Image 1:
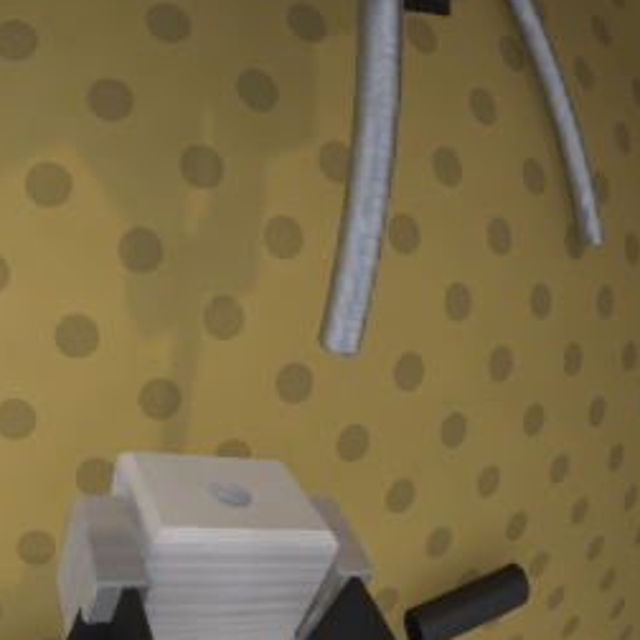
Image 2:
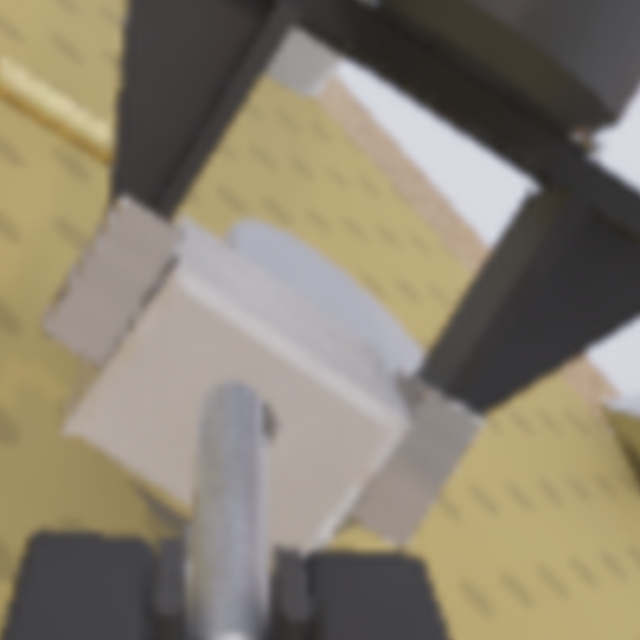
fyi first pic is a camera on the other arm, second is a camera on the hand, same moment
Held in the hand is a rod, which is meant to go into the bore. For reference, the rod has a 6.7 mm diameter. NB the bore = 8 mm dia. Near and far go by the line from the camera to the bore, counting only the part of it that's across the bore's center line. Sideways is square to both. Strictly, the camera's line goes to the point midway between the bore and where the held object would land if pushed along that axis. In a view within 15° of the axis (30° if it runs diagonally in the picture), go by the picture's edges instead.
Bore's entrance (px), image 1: (230, 493)
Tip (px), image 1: (337, 350)
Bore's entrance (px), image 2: (245, 426)
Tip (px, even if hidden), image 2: (232, 409)
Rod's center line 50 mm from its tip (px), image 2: (226, 583)
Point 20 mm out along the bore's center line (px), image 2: (249, 471)
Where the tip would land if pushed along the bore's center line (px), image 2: (228, 348)
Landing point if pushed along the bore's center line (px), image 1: (281, 518)

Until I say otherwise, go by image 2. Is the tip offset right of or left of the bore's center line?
Left

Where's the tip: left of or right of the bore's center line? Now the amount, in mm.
Left, 2 mm

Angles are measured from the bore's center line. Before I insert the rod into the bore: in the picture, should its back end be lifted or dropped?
Lifted

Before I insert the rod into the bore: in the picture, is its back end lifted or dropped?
Dropped

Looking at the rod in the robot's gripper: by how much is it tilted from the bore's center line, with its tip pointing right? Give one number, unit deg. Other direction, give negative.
1

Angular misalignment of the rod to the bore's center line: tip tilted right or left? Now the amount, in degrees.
Right, 1°

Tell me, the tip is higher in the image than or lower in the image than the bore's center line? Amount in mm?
Higher, 10 mm

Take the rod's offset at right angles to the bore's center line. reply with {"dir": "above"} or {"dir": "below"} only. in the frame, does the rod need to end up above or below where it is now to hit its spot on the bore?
{"dir": "below"}

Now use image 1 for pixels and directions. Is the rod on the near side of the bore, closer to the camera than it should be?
Yes

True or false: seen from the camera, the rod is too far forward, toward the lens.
True
